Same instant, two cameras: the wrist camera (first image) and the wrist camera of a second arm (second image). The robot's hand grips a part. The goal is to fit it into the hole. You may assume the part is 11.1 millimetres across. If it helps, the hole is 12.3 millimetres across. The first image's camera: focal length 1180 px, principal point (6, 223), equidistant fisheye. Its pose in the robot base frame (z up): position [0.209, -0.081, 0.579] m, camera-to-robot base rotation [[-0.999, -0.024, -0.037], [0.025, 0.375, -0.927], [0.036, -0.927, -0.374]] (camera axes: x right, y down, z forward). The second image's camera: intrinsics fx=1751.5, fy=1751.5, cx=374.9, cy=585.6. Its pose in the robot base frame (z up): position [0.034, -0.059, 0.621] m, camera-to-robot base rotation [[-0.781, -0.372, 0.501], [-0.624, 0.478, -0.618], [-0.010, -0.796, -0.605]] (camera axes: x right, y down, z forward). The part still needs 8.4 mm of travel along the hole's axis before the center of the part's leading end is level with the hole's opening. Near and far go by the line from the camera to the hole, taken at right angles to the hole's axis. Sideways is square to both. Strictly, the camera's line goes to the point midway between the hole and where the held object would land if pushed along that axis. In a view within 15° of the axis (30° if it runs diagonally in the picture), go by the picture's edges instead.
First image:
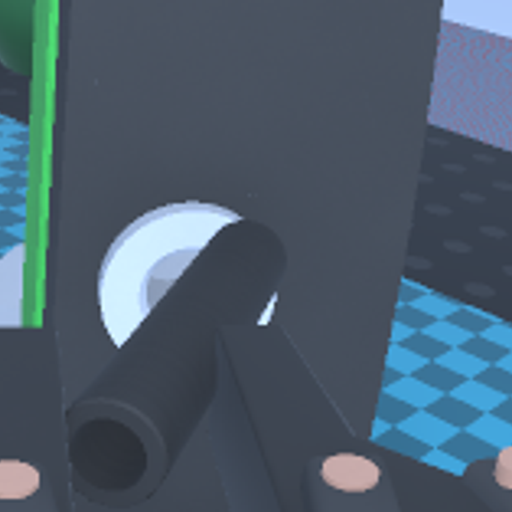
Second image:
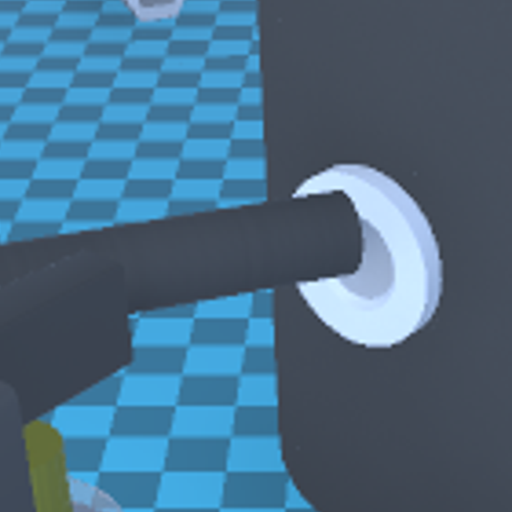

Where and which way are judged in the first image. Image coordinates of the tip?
(246, 260)

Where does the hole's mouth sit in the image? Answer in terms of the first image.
(189, 295)

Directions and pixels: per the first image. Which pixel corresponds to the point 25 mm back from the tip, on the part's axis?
(199, 327)

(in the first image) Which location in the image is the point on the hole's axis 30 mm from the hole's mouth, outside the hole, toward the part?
(230, 402)

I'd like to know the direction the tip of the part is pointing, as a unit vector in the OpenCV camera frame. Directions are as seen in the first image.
[0.40, -0.28, 0.87]

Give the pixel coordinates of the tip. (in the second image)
(344, 232)

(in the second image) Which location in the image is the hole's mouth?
(353, 261)

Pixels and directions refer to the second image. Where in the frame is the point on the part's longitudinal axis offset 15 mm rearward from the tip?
(239, 250)

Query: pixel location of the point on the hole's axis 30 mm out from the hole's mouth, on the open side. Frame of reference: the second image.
(207, 345)

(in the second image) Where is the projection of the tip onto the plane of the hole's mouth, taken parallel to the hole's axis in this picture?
(384, 210)

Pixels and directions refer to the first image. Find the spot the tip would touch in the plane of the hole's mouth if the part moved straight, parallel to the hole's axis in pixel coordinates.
(234, 235)

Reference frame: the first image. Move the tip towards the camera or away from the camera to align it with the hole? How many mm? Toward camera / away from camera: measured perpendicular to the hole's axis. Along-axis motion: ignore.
6 mm away

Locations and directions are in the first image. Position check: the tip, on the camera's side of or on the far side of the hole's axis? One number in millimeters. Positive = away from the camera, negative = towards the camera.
-6

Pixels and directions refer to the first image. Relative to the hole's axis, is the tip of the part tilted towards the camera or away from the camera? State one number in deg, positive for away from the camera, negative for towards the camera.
15

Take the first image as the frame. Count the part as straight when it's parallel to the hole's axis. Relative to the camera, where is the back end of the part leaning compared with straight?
Toward the camera

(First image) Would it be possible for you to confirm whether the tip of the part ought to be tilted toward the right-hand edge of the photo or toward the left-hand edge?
It ought to be tilted toward the left-hand edge.

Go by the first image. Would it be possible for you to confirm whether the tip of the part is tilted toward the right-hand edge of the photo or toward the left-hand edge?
It is tilted toward the right-hand edge.

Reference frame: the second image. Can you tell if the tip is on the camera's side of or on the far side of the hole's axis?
Camera's side

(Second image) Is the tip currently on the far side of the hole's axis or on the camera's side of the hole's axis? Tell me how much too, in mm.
10 mm to the camera's side
